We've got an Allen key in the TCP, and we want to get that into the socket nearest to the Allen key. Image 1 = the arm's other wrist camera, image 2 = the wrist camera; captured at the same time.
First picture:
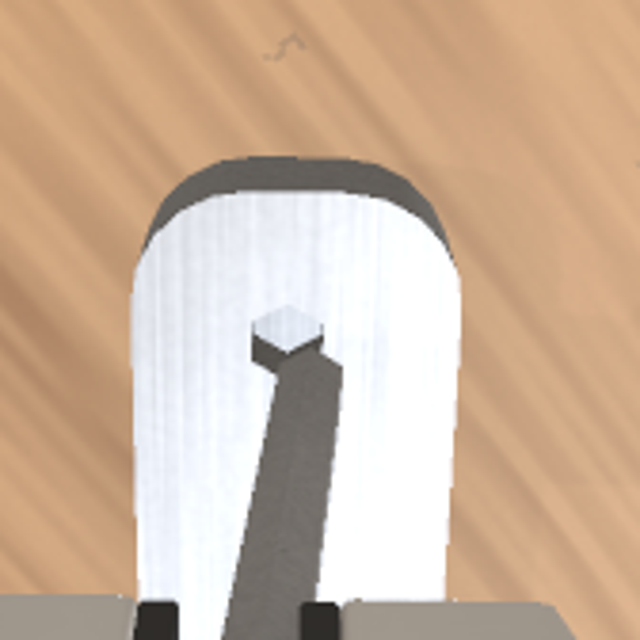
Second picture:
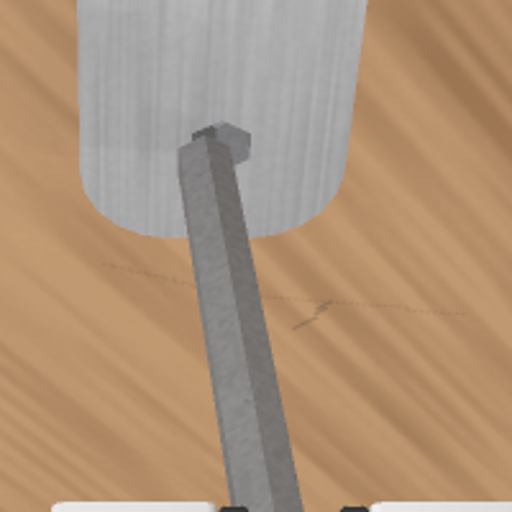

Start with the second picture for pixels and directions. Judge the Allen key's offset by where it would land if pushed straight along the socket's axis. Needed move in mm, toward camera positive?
-1.6 mm
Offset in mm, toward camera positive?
1.6 mm
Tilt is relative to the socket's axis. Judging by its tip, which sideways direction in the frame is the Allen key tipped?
Left
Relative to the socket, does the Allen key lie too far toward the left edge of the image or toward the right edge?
It lies too far toward the left edge.
